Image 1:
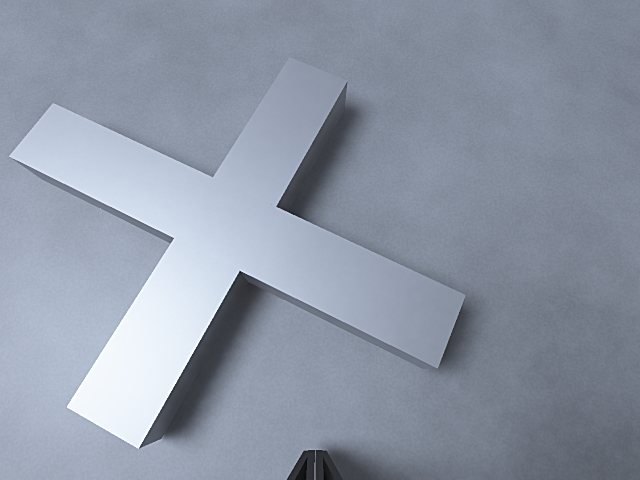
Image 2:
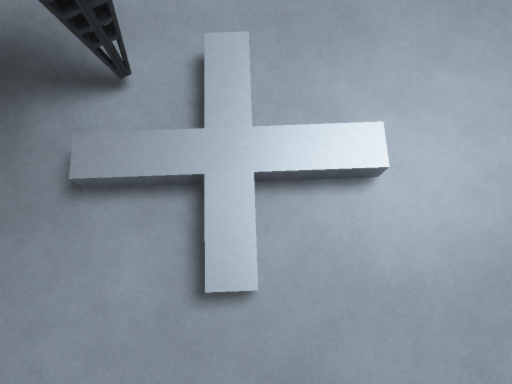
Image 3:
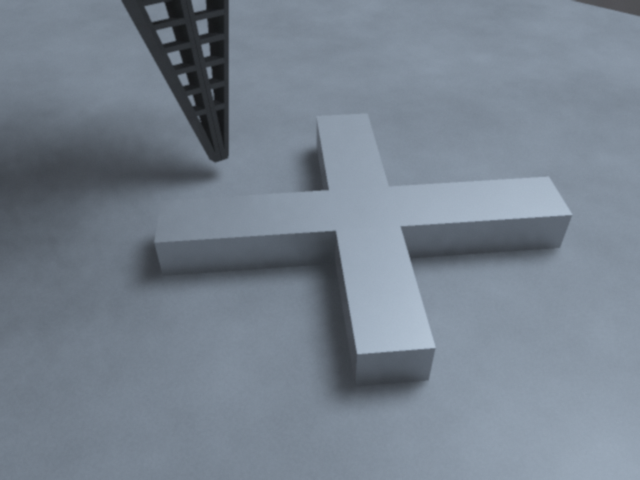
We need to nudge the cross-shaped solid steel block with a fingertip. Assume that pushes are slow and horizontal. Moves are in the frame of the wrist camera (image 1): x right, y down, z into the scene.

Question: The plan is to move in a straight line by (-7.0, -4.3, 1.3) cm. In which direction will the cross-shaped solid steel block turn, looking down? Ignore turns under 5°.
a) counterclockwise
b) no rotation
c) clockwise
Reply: c

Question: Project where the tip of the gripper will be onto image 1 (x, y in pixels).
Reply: (96, 306)

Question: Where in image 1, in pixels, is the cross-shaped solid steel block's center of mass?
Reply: (231, 231)
